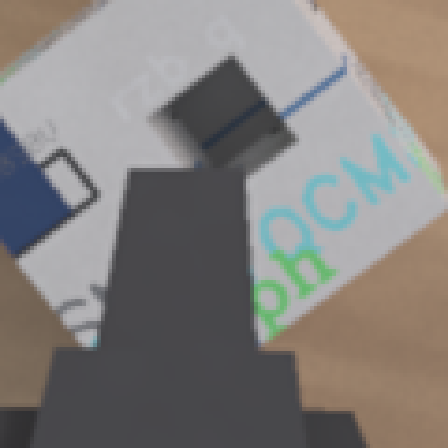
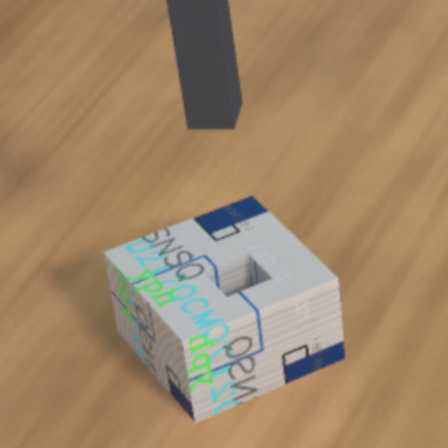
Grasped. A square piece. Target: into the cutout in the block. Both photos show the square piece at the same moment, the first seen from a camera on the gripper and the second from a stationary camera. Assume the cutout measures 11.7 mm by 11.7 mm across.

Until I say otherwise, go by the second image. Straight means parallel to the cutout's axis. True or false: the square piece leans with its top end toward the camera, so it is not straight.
True
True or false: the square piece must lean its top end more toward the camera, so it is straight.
False
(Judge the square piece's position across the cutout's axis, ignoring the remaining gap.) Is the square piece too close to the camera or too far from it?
Too far
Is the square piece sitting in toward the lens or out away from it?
out
